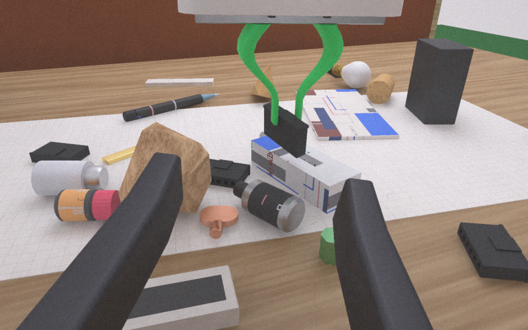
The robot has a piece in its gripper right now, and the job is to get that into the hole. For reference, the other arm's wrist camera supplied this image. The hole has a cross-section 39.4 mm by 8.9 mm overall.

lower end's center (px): (283, 143)
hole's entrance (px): (301, 155)
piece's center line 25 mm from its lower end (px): (285, 115)
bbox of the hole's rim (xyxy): [280, 144, 323, 166]
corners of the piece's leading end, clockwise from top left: (264, 133), (272, 130), (305, 154), (296, 158)
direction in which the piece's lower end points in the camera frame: [0.00, 0.78, 0.63]
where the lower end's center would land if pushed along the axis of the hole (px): (283, 157)
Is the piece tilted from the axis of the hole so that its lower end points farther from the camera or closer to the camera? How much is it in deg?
farther, 10°
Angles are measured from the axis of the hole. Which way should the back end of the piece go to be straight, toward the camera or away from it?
Away from the camera, by 10°.
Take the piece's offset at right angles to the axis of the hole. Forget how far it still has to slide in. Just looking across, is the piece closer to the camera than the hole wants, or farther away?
closer
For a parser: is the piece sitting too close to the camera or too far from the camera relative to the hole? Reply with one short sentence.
It is too close to the camera.
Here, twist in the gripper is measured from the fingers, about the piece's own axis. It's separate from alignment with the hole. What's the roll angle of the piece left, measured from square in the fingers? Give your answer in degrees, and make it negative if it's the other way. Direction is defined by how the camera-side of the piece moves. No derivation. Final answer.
-24
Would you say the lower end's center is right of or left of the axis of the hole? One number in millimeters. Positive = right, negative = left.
-13.6
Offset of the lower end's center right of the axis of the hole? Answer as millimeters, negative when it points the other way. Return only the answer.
-13.6
